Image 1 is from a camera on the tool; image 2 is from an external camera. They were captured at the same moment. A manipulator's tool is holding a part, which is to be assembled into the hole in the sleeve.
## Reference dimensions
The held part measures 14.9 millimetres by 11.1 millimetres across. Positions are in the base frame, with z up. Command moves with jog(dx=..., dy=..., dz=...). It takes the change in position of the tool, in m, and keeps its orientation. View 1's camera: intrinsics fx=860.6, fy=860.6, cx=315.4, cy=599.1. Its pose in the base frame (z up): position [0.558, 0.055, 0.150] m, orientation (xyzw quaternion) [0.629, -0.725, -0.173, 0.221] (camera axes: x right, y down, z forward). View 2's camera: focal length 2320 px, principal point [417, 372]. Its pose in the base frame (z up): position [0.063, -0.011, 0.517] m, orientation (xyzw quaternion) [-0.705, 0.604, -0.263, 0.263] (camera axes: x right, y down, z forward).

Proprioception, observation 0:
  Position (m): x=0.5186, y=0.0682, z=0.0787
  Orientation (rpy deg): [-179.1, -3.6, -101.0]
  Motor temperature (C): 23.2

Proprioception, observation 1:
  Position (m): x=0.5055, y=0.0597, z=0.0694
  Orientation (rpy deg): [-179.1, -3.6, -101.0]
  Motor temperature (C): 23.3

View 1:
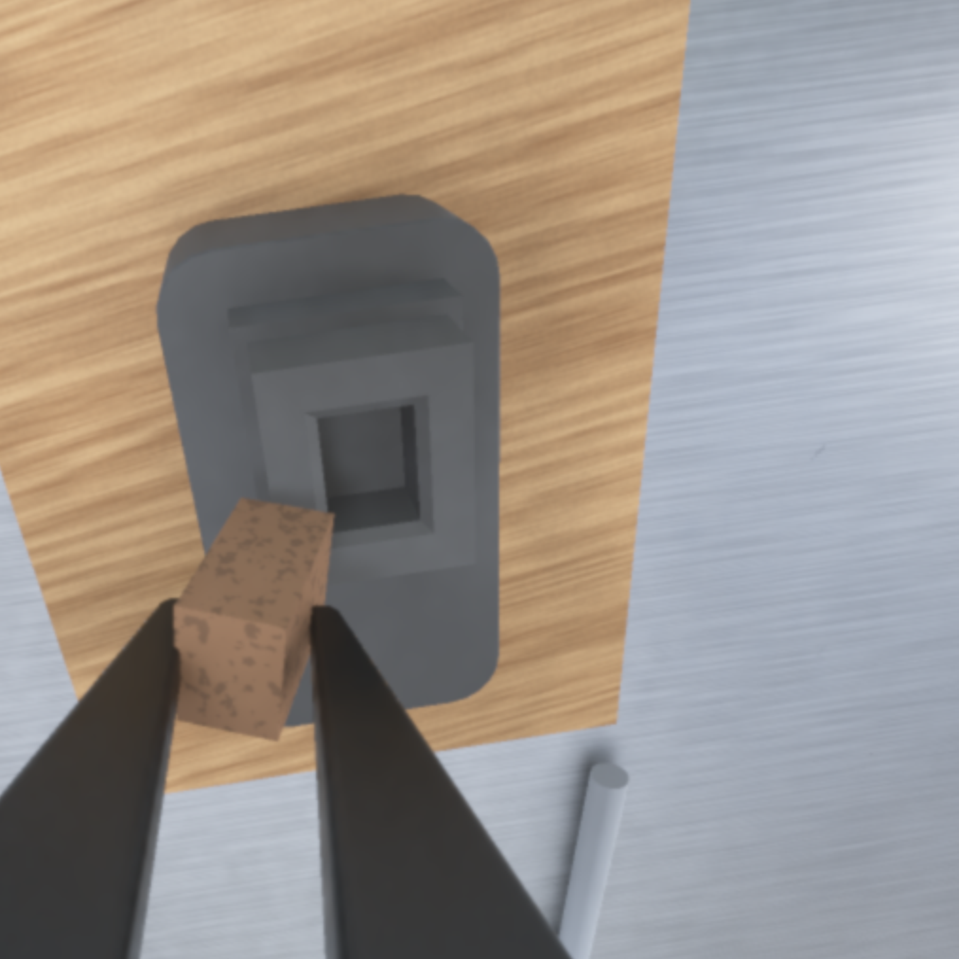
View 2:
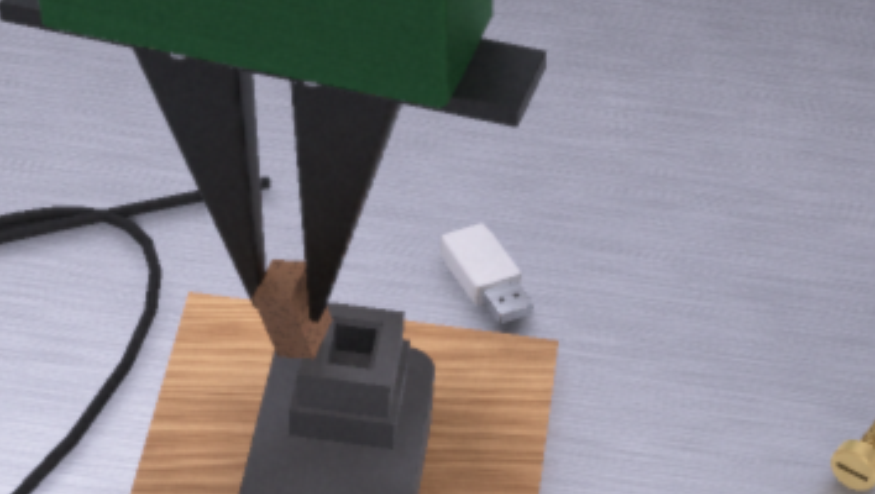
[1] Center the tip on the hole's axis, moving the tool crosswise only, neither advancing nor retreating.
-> jog(dx=0.0065, dy=-0.0123, dz=0.0000)

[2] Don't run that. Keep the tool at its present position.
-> jog(dx=0.0000, dy=0.0000, dz=0.0000)

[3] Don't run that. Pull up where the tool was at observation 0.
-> x=0.5186, y=0.0682, z=0.0787
